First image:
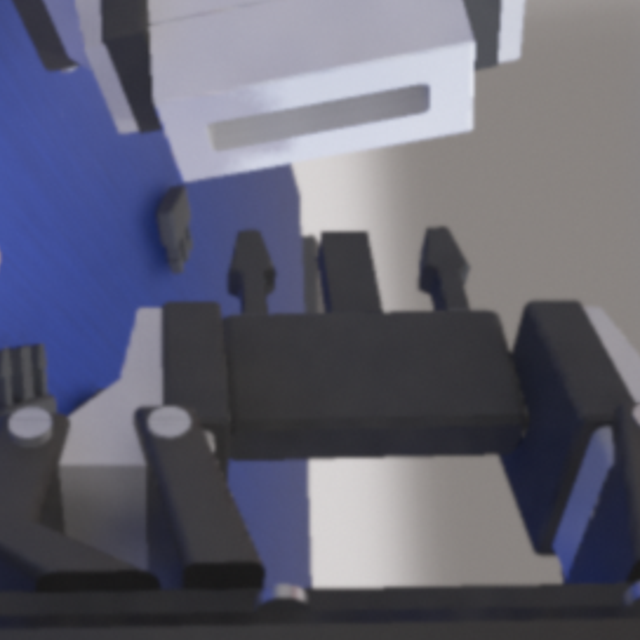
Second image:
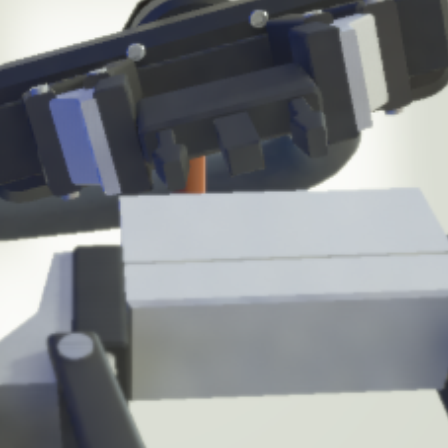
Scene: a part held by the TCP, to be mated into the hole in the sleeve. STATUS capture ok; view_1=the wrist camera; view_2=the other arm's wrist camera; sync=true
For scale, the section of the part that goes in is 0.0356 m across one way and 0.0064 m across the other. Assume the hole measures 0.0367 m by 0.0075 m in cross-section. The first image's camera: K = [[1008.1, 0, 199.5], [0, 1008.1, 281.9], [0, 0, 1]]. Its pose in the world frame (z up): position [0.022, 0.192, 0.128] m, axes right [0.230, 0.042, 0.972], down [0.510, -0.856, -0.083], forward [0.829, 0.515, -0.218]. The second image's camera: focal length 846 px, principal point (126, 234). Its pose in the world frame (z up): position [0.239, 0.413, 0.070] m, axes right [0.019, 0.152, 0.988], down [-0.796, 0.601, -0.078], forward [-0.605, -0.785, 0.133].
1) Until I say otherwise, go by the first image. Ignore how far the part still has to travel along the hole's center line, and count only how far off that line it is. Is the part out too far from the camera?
Yes
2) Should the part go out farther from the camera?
No
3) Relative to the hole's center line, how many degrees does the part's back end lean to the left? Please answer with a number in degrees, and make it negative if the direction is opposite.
0
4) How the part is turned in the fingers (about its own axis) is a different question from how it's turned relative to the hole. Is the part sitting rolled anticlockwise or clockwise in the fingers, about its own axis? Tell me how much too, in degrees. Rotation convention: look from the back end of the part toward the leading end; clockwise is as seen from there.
Anticlockwise, 2°
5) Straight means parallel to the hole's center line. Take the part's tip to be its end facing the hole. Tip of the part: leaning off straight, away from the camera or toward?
Away
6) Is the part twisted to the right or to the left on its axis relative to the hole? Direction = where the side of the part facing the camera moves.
Right
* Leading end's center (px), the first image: (341, 242)
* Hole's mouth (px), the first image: (317, 118)
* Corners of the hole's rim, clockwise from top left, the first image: (203, 124), (430, 81), (431, 112), (212, 152)
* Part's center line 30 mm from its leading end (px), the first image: (369, 407)
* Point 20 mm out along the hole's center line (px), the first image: (334, 216)
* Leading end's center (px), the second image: (245, 159)
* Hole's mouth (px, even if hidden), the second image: (264, 240)
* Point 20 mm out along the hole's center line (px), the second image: (246, 177)
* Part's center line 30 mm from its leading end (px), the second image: (223, 106)
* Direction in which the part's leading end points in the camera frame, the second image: [0.04, 0.48, -0.88]
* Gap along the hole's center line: 24 mm
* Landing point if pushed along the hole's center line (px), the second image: (267, 233)
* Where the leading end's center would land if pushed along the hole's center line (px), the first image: (321, 123)
